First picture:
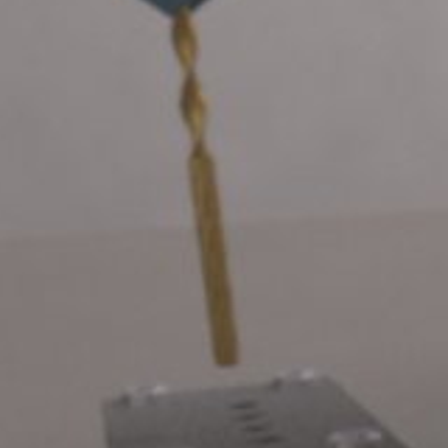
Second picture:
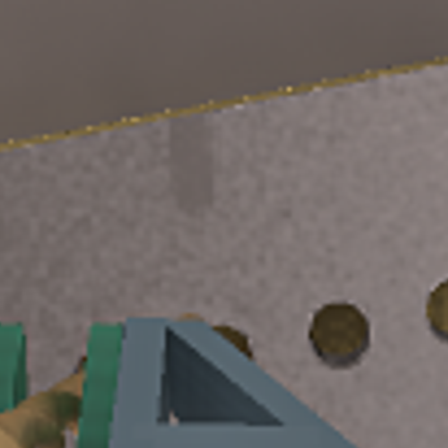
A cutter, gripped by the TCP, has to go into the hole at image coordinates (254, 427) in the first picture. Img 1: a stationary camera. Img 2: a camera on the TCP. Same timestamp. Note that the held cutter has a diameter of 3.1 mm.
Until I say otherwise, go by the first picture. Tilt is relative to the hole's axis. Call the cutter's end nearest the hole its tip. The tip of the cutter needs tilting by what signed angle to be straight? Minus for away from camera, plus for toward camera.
+6°
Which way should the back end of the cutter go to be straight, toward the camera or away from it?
Away from the camera, by 6°.
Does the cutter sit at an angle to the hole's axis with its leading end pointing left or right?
right
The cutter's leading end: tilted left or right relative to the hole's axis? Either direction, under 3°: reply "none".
none
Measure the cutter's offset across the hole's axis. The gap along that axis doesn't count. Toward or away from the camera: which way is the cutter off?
Toward the camera
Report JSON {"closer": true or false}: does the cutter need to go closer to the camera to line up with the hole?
{"closer": false}
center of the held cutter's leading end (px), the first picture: (227, 364)
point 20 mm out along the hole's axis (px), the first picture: (240, 260)
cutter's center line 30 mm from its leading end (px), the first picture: (194, 108)
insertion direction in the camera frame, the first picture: [0.06, 0.99, 0.15]
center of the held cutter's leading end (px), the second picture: (190, 337)
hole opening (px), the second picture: (221, 357)
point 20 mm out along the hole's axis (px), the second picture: (211, 400)
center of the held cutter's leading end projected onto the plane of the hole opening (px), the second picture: (195, 323)
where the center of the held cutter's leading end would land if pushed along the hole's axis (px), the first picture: (233, 432)
